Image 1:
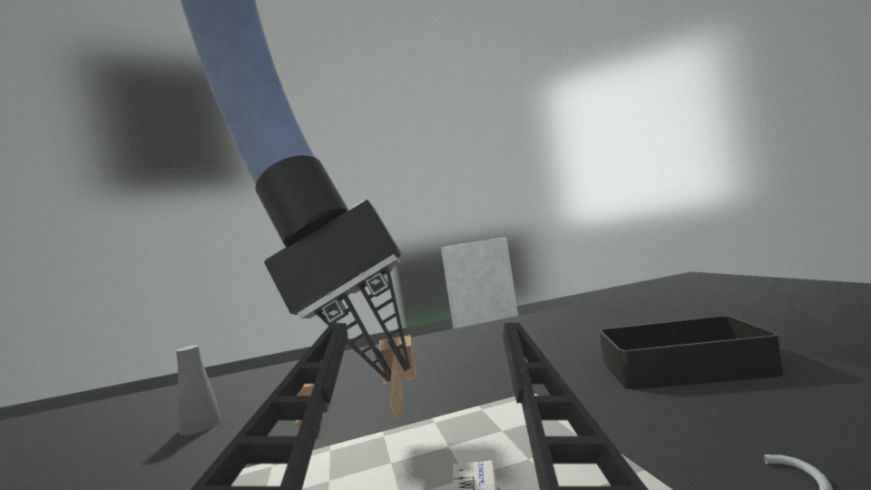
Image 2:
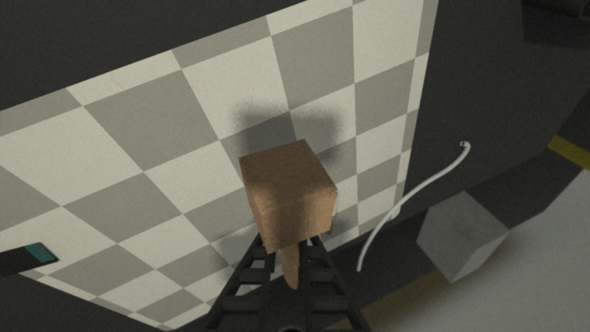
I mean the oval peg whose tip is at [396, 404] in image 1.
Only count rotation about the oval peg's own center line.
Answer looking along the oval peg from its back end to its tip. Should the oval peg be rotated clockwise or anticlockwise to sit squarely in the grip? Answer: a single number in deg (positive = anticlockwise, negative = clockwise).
-23
